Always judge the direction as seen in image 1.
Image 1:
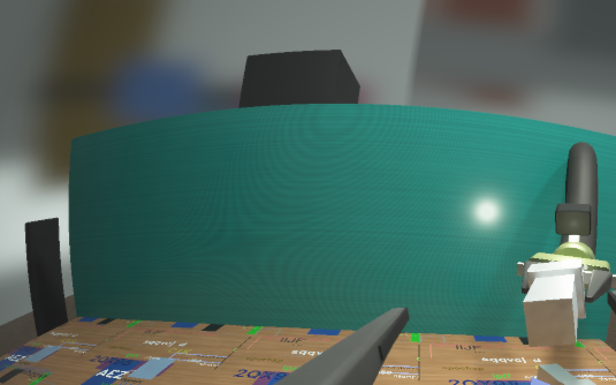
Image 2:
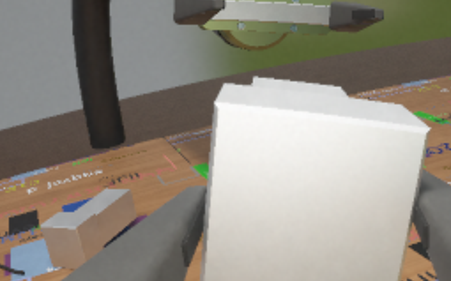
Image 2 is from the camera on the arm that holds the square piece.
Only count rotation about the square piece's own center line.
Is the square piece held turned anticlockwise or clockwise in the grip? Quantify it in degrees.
anticlockwise, 12°
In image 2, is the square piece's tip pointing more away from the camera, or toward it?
away
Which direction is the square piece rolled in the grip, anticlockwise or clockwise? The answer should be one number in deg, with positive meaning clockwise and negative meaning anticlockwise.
-12
